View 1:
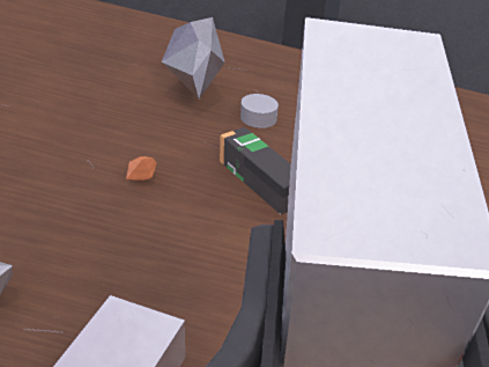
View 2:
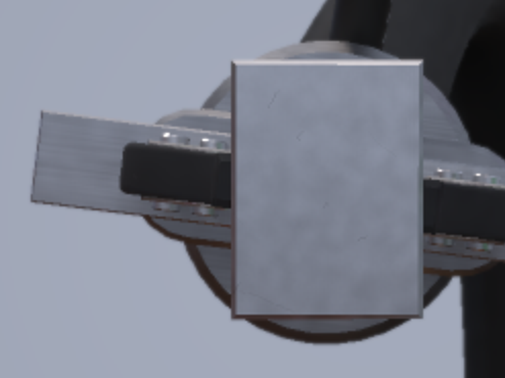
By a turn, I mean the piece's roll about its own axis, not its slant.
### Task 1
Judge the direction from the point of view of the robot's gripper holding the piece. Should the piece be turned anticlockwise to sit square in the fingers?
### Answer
Yes

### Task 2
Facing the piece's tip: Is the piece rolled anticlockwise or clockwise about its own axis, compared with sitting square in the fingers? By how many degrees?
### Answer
Anticlockwise, 7 degrees

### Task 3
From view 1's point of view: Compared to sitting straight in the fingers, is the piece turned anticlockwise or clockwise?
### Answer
Clockwise

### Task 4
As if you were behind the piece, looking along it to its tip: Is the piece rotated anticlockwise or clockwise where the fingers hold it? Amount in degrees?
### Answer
Clockwise, 7 degrees
